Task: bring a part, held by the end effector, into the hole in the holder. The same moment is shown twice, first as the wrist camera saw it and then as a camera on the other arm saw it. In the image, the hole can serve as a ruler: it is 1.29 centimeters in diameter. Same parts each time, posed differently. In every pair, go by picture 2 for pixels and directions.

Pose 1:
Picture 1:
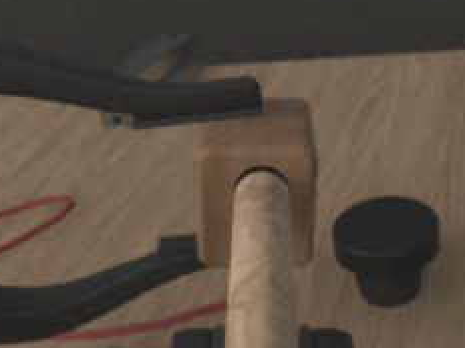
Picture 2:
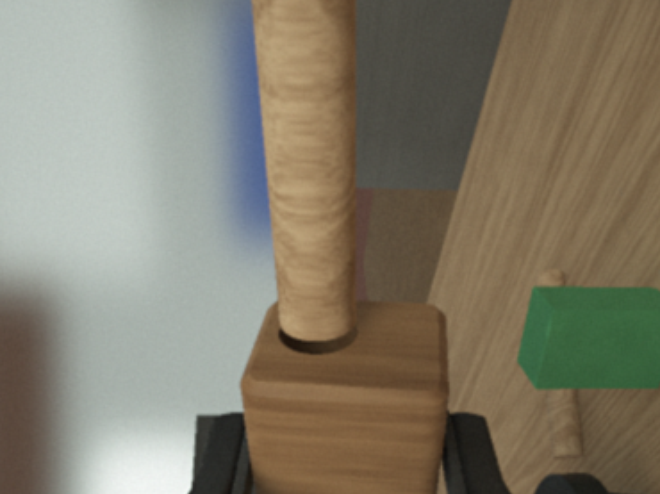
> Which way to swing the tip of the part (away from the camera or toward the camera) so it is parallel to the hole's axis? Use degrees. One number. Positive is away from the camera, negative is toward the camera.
0.0

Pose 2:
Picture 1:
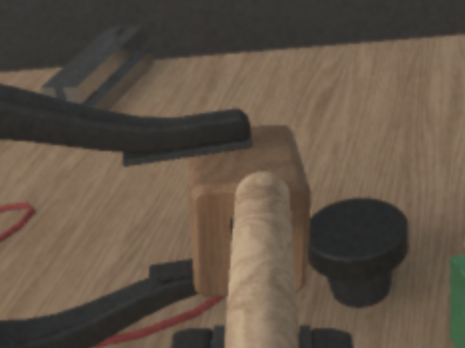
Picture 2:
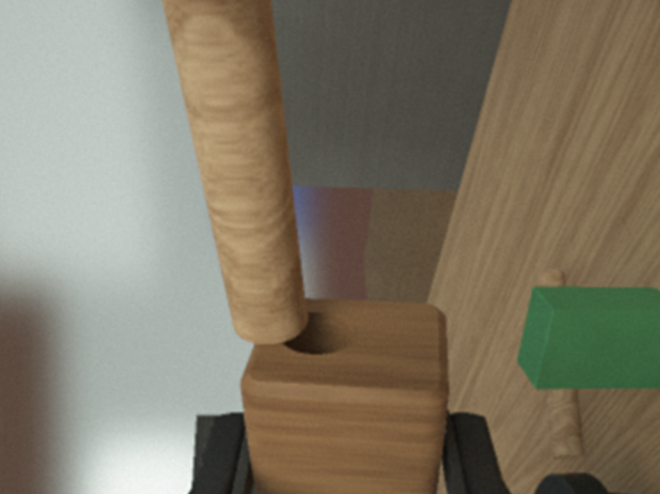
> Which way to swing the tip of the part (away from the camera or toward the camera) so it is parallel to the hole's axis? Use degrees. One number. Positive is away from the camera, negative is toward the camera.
-4.7

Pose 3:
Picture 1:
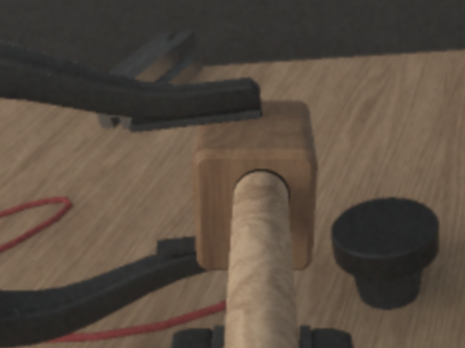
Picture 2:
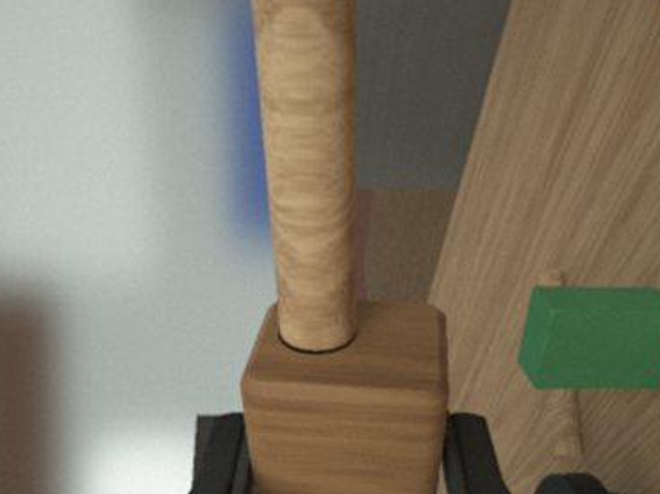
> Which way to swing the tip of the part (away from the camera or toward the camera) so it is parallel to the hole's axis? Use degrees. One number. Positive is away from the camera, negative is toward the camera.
+0.2
